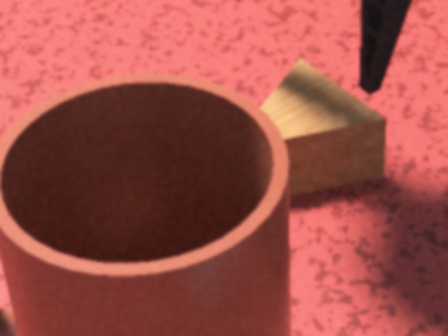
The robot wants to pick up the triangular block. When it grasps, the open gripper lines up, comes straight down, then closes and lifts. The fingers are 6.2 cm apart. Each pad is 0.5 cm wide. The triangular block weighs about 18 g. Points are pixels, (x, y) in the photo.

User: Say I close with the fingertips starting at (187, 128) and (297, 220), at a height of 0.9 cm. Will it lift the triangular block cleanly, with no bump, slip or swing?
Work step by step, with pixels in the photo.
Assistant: Way in: clear.
The fingers overlap it by 1.8 cm from their tips.
Width at the pads: 0.8 cm
Once gripped, the pads press on it about 25° from head-on.
Weight: about 18 g
Center of mass: (305, 136), 2.6 cm horizontally from the middle of where it's gripped
The pads can hold that.
Answer: Yes
